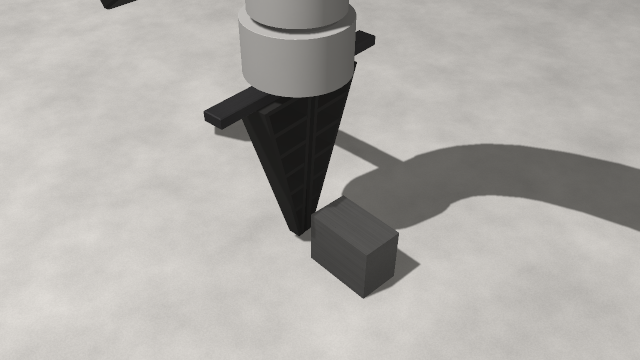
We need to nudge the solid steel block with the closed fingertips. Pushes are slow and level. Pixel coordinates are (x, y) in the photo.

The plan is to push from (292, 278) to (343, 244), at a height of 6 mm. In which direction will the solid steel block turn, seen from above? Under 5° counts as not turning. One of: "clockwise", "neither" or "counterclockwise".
clockwise
